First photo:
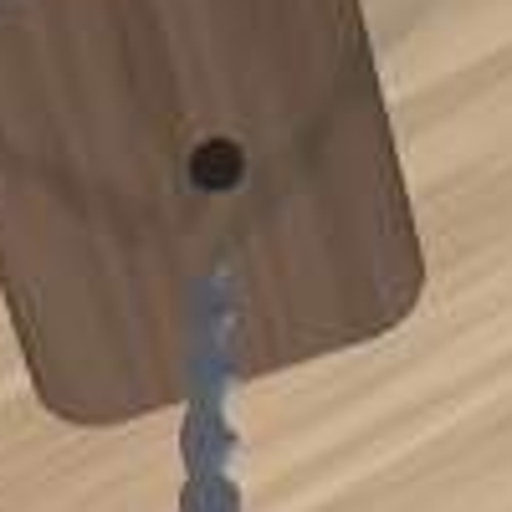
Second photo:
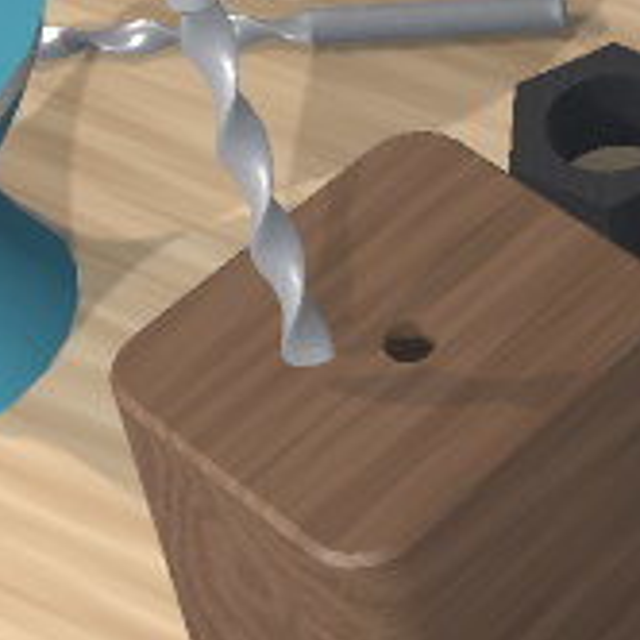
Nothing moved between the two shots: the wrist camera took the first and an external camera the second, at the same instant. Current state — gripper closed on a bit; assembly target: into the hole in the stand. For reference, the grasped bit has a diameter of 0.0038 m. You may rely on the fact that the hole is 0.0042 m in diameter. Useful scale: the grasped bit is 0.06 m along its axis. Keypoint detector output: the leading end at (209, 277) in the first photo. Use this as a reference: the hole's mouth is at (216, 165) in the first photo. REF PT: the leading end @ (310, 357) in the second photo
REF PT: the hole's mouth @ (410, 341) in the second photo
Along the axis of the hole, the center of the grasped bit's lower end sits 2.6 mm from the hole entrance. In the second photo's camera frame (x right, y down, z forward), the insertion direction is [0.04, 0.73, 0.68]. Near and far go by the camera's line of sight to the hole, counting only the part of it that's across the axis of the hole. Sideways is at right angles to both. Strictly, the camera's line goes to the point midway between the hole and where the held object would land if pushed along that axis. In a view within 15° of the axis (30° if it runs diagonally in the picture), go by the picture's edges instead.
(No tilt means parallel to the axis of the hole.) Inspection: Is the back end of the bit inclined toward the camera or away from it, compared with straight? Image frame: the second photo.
The back end is inclined 10.5° away from the camera.
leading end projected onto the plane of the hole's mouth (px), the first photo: (203, 264)
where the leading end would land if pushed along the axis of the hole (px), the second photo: (315, 379)
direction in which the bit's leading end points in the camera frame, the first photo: [0.00, -0.40, 0.92]
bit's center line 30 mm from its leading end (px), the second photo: (207, 35)
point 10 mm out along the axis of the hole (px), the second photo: (393, 255)
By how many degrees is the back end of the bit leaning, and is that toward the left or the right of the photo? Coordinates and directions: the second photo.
4.0°, toward the left.
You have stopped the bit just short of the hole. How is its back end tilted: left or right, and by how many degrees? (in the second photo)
Left, 4.0°
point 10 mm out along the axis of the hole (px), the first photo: (245, 216)
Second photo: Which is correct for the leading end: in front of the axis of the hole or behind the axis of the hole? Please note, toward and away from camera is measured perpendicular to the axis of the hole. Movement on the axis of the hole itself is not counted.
in front
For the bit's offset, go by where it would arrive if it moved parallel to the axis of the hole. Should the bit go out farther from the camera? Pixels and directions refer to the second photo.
Yes
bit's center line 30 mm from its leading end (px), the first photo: (209, 473)
